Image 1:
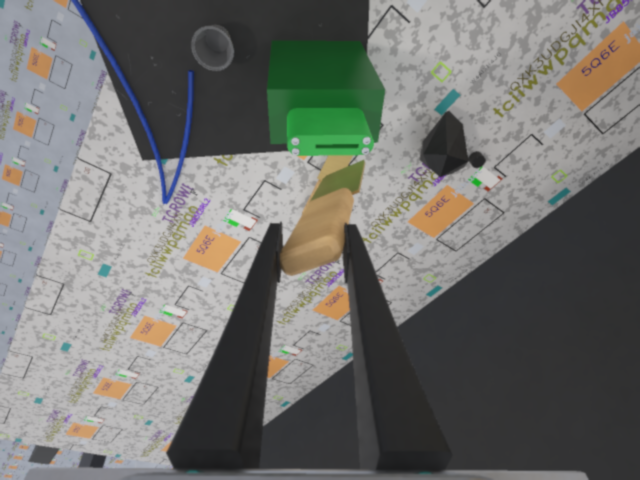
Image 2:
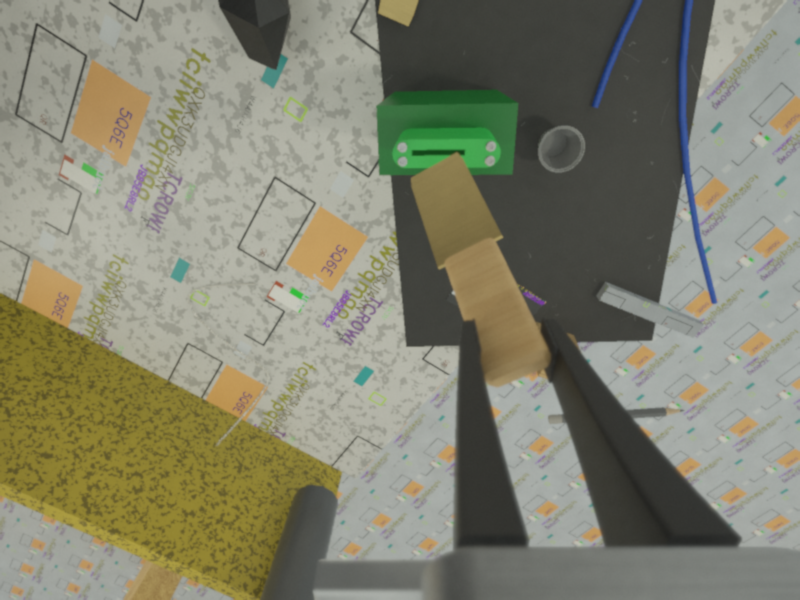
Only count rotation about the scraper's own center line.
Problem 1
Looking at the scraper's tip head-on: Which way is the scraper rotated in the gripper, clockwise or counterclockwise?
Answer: clockwise

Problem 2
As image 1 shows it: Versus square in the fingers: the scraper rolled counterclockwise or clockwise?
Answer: counterclockwise
